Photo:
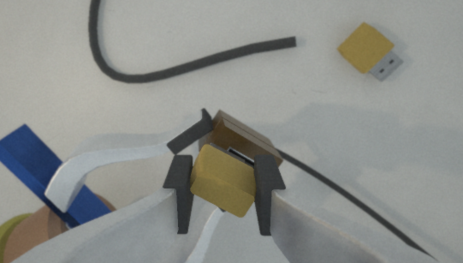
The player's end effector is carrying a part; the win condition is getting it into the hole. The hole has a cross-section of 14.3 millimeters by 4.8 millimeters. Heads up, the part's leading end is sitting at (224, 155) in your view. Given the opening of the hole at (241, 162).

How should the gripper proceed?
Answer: Swing the part's rear end 7° right and 4° to the far side, pivoting on its tip. Turn it 5° clockwise, as seen from its rear end. Move the part 5.4 mm right and 6.9 mm to the far side. Then push it straight in.
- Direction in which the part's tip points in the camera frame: [0.10, -0.27, 0.96]

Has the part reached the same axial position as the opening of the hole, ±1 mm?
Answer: No
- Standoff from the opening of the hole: 4.8 mm
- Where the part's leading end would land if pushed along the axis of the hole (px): (223, 150)
